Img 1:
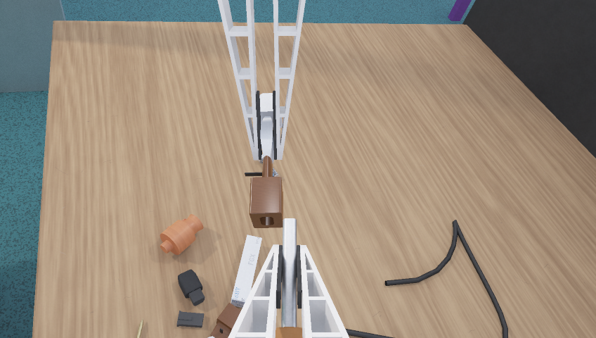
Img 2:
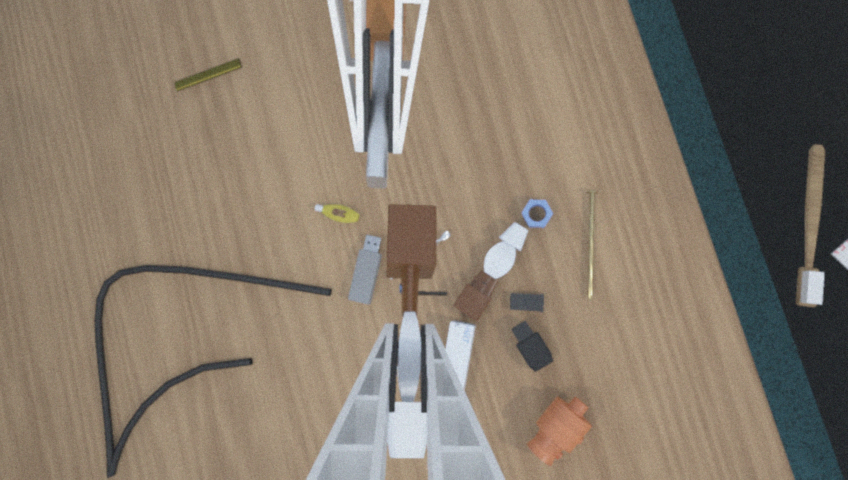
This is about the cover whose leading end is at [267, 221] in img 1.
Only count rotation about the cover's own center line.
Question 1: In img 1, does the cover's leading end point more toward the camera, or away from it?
toward
